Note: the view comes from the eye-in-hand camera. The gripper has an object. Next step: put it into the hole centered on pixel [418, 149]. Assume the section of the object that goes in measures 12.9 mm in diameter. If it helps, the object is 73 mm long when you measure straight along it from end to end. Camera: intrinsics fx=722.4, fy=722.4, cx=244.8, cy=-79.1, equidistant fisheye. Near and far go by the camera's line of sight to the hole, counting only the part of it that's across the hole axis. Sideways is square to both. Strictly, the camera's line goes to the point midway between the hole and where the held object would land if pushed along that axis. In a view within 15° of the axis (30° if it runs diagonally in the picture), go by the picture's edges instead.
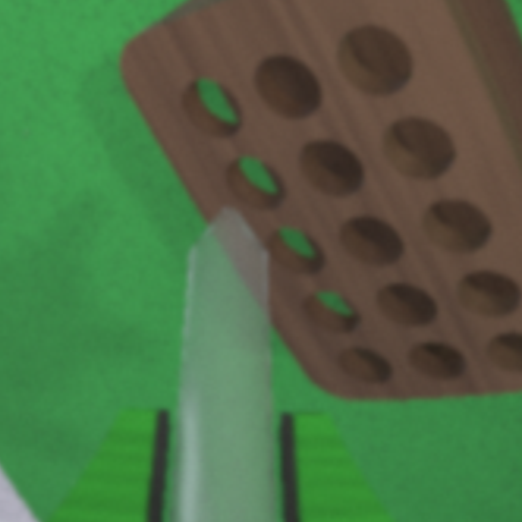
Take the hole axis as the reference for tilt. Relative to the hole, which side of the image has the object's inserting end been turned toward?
Left
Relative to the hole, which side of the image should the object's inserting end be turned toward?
Right
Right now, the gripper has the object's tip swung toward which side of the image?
Left
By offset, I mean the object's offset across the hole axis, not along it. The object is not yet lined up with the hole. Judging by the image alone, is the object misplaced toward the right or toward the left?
Toward the left
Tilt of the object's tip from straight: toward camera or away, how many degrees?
Away, 11.1°
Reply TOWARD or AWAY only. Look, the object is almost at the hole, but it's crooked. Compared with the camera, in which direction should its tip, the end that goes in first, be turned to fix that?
TOWARD
